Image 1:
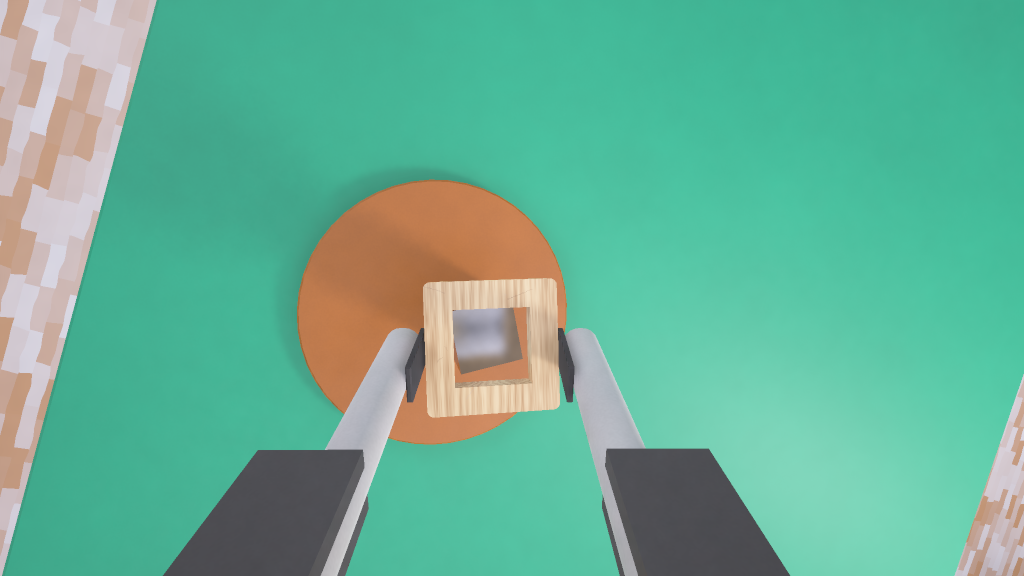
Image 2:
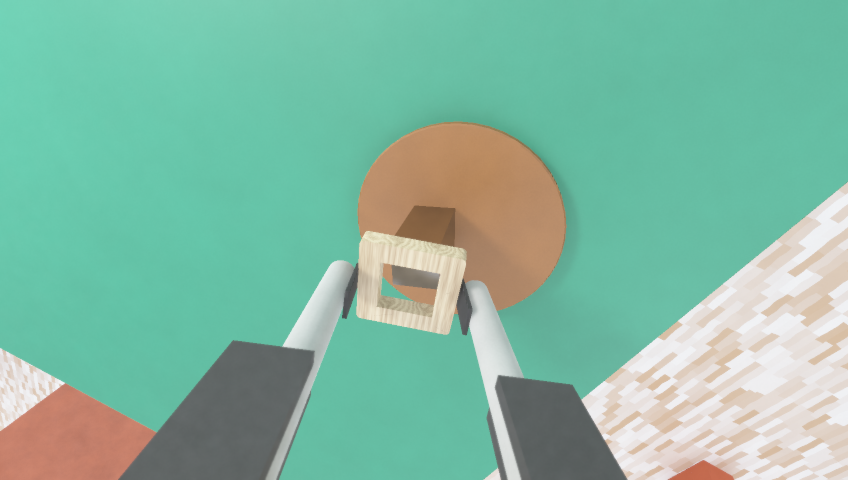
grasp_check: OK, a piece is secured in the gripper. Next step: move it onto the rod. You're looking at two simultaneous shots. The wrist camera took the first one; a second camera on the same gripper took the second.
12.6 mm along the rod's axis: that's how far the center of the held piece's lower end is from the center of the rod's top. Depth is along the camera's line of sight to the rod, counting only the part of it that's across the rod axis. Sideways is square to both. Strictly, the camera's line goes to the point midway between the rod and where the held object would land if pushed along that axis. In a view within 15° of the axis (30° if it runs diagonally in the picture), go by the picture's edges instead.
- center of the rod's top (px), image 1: (486, 336)
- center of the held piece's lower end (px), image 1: (490, 343)
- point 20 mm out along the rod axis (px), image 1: (496, 347)
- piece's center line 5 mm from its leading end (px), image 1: (491, 345)
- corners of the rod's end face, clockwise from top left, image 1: (448, 312), (511, 297), (522, 358), (461, 374)
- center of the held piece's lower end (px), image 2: (410, 279)
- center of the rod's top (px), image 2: (415, 266)
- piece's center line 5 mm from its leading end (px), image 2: (408, 286)
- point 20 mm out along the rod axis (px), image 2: (404, 288)
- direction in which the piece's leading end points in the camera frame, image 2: [0.14, -0.54, 0.83]
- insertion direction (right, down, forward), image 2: [0.23, -0.45, 0.86]
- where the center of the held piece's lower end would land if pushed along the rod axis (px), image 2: (416, 266)
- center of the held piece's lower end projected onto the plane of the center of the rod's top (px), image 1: (484, 336)
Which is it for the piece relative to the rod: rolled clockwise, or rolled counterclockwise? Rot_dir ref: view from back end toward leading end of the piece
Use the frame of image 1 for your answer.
clockwise
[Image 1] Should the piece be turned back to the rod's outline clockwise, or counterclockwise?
counterclockwise
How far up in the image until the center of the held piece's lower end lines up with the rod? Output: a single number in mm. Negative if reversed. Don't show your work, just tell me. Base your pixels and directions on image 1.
0.3
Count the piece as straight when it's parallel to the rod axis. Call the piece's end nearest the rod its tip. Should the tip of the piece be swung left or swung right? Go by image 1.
It should be swung left.
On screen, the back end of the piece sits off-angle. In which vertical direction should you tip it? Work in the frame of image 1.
Down
